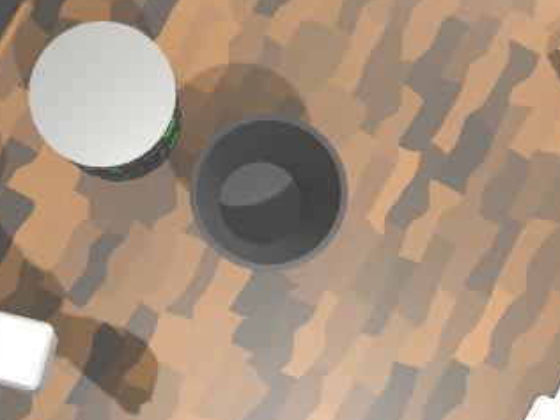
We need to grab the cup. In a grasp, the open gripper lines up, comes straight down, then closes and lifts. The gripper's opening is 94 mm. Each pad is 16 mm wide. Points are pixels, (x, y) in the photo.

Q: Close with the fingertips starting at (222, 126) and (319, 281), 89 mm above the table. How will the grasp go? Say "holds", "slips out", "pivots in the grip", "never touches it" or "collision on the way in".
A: holds
